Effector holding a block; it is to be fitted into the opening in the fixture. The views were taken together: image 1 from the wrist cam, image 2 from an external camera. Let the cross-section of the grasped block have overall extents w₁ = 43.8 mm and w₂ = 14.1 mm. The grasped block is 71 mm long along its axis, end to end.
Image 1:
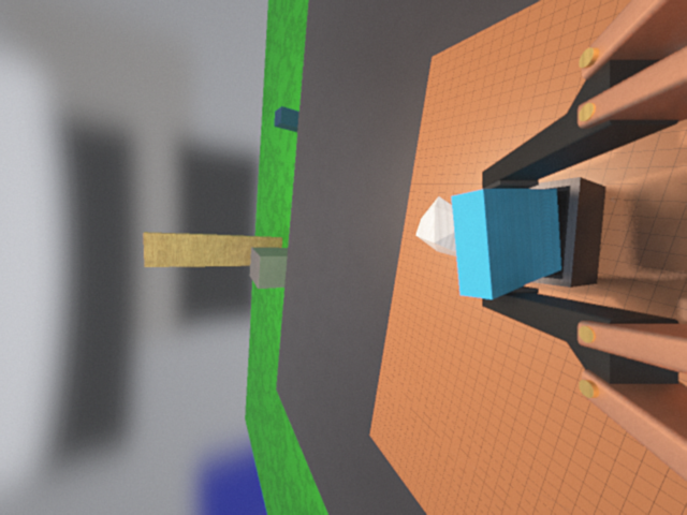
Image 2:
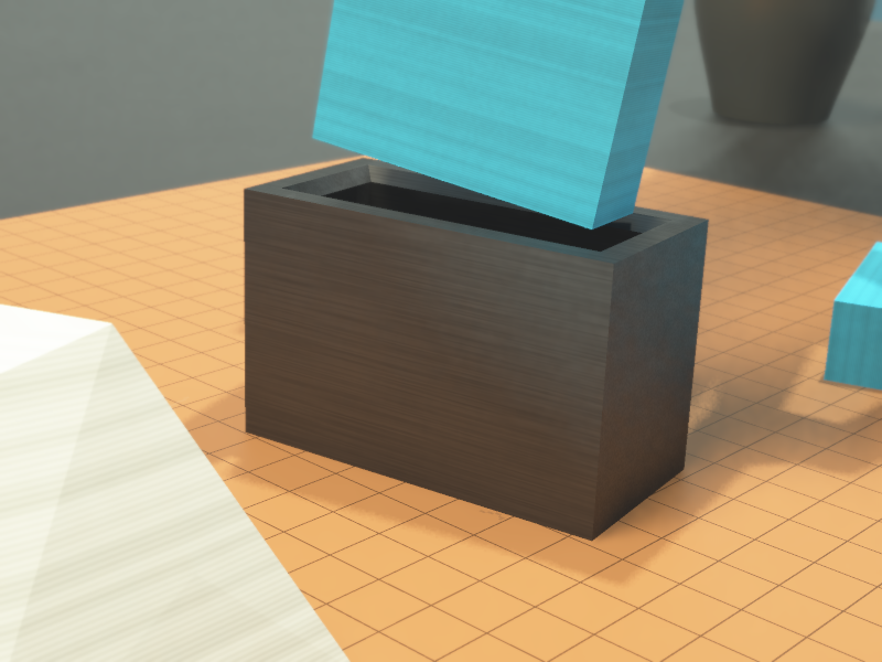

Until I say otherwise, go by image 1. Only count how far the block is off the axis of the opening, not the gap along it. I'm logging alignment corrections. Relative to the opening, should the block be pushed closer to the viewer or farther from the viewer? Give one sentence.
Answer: It should be pushed farther from the viewer.
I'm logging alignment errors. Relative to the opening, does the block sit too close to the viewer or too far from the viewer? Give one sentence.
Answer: It sits too close to the viewer.
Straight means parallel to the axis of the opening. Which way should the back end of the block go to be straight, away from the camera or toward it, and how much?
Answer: Away from the camera, 4 degrees.
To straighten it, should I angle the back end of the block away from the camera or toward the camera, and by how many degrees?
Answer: Away from the camera, 4 degrees
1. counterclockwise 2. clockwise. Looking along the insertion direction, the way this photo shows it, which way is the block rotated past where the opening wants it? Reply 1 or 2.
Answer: 1
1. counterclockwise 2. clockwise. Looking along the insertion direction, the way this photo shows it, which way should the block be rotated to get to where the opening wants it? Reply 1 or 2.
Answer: 2
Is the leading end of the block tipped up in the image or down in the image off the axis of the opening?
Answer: Up
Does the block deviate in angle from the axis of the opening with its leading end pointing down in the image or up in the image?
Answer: Up
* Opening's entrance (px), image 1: (544, 233)
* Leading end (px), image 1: (543, 230)
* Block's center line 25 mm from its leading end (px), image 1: (522, 234)
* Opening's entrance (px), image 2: (472, 203)
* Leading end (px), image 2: (470, 175)
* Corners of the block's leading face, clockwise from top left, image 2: (312, 138), (365, 128), (632, 213), (591, 229)
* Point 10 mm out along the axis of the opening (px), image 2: (475, 131)
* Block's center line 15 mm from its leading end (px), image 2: (491, 68)
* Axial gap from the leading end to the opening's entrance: 4 mm
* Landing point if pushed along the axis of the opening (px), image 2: (469, 200)
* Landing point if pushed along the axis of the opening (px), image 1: (546, 230)
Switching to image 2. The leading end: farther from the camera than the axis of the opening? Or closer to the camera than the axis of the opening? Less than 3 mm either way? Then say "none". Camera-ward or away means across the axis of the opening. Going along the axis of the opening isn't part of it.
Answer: none
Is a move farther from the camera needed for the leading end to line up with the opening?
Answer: No
